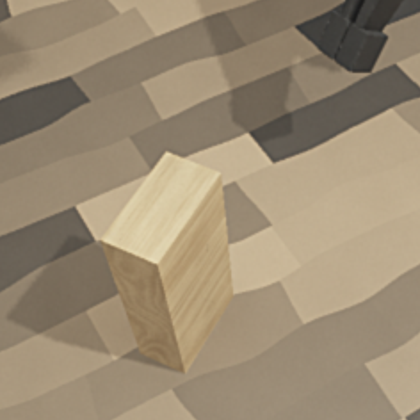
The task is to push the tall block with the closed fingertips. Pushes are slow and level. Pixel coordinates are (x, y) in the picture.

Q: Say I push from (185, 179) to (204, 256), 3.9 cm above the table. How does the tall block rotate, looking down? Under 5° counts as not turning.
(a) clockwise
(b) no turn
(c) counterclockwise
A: a

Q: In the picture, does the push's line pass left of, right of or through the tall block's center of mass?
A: Right of it

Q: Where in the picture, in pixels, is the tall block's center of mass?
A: (176, 272)

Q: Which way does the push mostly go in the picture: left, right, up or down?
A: down
